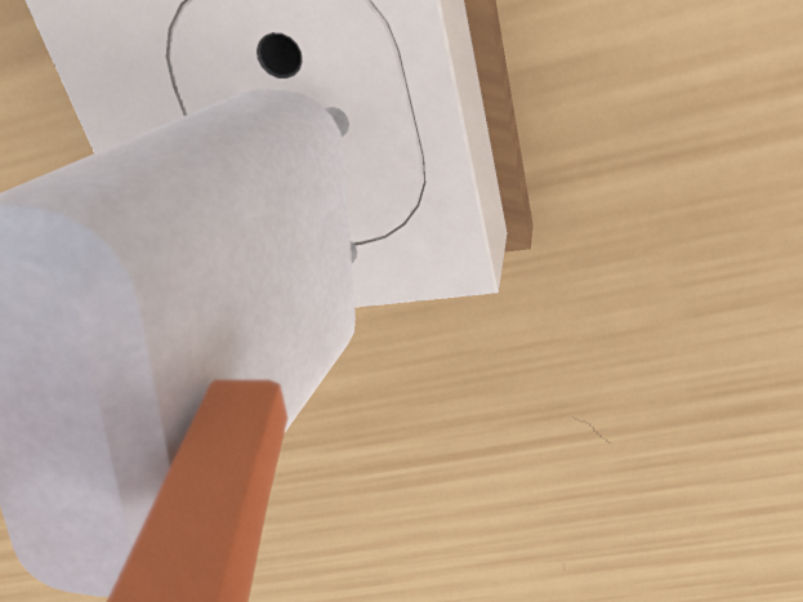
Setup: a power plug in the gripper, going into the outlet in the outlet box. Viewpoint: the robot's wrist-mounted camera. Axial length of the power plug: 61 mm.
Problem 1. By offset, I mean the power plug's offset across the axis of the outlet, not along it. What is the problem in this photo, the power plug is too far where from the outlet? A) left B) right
B
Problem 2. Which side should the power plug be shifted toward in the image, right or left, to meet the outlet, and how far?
Left, 6.1 mm
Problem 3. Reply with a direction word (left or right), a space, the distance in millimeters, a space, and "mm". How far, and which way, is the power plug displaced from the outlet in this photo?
right 6.1 mm
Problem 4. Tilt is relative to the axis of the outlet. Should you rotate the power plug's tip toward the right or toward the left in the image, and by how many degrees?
Toward the left, 5°
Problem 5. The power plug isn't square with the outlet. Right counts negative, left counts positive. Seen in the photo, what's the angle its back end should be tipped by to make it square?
-5°
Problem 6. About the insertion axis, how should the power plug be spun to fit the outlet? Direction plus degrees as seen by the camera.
CCW 10°
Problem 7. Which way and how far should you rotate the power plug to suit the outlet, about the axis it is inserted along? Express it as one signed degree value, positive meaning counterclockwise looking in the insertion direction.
+10°
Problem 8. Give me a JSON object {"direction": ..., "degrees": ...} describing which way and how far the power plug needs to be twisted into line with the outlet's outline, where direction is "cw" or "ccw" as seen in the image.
{"direction": "ccw", "degrees": 10}
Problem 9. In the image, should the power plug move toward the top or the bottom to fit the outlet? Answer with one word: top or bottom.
top
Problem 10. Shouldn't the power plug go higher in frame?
Yes
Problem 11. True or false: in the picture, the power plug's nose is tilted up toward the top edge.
False
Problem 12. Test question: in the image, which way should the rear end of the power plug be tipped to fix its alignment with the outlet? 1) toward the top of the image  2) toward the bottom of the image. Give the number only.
2
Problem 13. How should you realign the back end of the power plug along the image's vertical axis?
Tilt it down
